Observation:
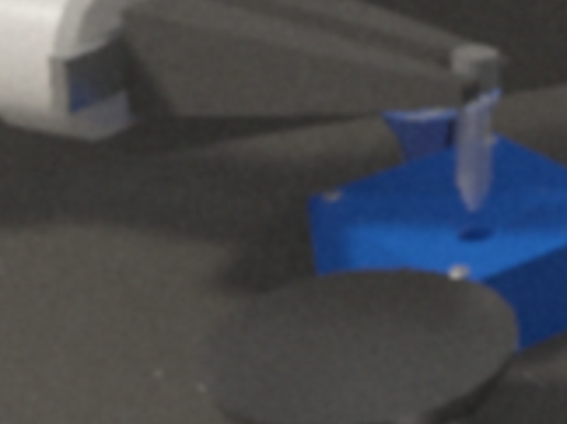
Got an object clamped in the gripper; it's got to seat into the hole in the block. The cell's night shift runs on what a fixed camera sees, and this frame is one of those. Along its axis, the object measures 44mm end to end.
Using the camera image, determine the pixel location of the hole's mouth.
(476, 233)
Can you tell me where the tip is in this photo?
(474, 209)
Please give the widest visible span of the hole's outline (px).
37 px
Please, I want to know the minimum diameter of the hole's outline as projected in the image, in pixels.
16 px
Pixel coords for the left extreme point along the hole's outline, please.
(457, 235)
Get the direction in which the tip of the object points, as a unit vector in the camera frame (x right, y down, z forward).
[-0.02, 0.93, 0.37]
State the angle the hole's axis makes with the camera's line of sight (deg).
64 degrees
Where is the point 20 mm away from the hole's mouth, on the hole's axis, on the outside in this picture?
(469, 166)
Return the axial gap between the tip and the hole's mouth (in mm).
8.8 mm
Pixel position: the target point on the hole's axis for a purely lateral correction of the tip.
(473, 204)
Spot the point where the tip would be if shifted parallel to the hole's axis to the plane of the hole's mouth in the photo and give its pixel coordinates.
(477, 238)
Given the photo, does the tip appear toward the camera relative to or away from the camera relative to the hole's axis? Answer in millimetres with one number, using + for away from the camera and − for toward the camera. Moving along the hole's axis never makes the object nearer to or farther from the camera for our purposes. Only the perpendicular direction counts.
-3.2
